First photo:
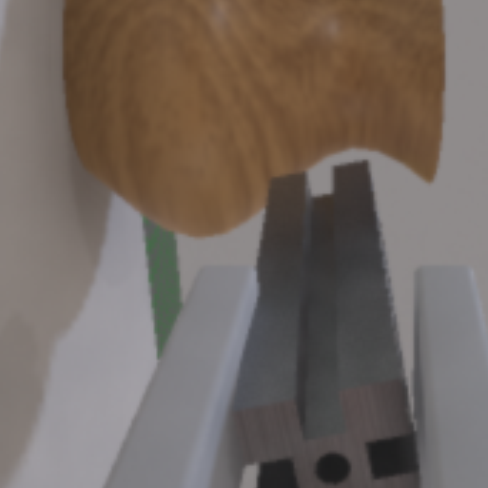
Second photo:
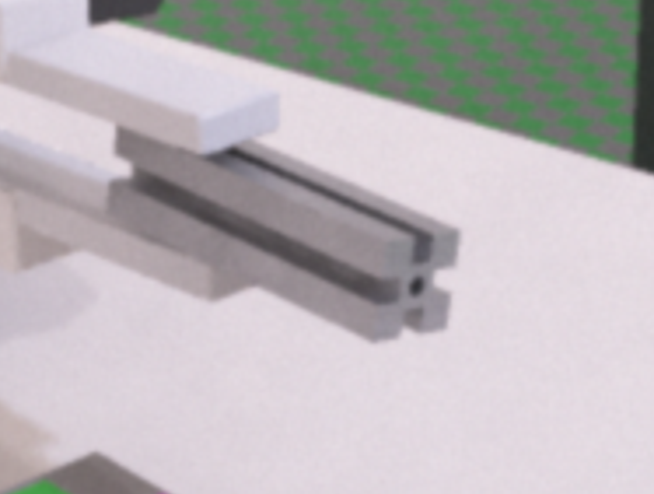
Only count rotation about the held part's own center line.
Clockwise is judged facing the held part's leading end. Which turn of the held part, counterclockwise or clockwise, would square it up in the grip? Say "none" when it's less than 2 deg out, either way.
Counterclockwise
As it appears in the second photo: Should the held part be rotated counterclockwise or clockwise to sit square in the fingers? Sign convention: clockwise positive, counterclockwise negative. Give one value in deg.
-10
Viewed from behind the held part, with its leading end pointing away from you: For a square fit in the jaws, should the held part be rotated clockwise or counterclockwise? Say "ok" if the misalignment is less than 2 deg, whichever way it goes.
Clockwise
